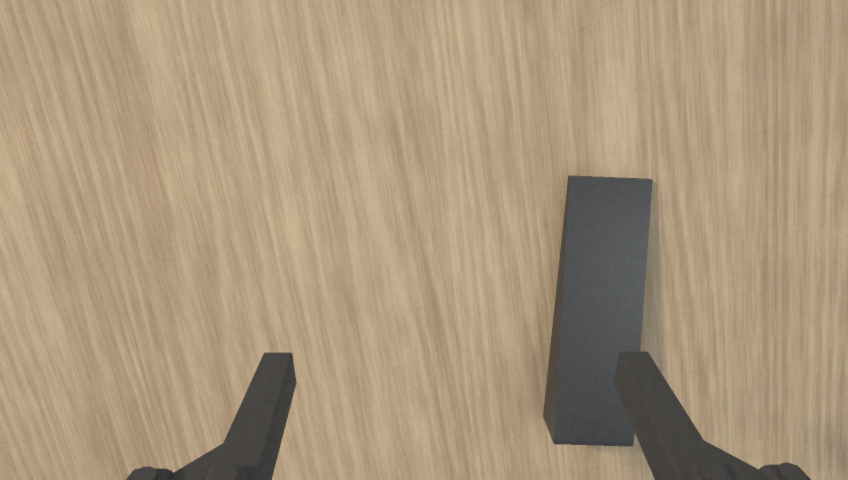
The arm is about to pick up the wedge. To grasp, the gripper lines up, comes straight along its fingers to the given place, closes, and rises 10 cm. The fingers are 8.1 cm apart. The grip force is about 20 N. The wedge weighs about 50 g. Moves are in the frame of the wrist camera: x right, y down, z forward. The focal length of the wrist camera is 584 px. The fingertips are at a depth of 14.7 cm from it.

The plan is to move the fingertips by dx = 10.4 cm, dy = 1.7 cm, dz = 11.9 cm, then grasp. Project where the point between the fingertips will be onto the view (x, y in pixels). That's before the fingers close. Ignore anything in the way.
(670, 347)

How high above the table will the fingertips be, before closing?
0.9 cm

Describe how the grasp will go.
A finger hits the wedge on the way in.

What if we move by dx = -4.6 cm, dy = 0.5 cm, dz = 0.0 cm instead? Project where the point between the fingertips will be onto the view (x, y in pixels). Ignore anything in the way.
(271, 387)
